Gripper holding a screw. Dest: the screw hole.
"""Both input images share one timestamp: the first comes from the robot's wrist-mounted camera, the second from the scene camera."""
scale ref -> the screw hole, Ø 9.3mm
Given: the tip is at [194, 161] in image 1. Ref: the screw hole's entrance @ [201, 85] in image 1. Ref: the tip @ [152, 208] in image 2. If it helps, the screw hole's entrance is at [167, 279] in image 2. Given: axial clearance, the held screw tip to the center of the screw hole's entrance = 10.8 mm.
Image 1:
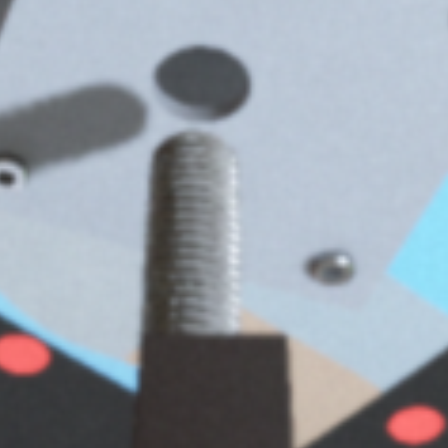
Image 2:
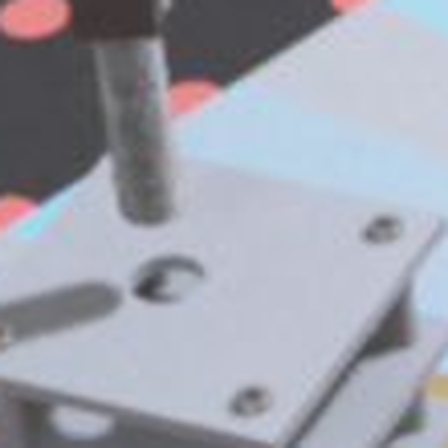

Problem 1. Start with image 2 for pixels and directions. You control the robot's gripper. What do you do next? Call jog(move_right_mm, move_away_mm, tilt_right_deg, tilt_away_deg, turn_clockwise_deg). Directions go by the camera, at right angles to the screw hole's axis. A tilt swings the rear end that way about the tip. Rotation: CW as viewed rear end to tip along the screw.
jog(0.4, 0.1, -1, 0, 0)
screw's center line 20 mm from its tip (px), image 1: [190, 325]
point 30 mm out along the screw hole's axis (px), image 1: [193, 317]
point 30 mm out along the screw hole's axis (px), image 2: [134, 76]
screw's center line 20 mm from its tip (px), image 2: [131, 71]
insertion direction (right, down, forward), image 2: [0.08, 0.80, 0.60]
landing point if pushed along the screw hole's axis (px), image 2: [164, 280]
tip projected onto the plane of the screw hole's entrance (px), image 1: [197, 86]
